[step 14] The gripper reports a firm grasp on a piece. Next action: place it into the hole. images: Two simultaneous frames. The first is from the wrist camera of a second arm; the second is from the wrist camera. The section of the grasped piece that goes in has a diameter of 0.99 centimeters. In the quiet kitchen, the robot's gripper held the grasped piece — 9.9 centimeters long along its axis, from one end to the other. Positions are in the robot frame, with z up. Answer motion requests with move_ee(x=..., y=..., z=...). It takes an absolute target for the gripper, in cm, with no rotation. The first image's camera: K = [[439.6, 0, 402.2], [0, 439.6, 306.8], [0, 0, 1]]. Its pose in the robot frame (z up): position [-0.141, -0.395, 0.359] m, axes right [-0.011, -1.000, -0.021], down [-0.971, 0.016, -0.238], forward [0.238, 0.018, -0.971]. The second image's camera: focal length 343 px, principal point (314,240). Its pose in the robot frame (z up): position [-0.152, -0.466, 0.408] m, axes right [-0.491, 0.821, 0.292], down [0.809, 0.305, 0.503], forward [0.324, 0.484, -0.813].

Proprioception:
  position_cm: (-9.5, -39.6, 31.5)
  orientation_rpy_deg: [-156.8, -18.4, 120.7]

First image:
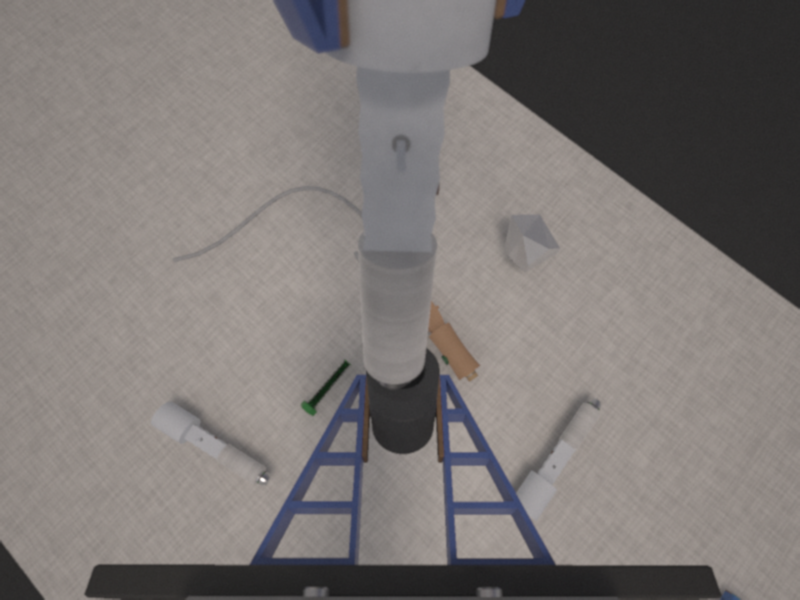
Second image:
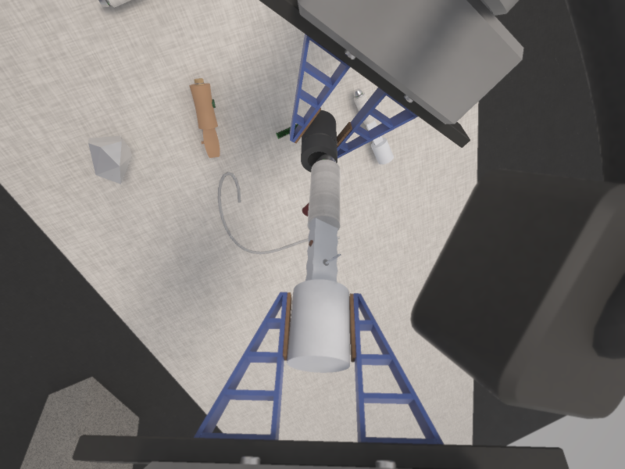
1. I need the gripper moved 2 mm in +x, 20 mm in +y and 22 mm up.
move_ee(x=-9.3, y=-37.6, z=33.7)

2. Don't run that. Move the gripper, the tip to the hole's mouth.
move_ee(x=-9.3, y=-39.8, z=31.3)
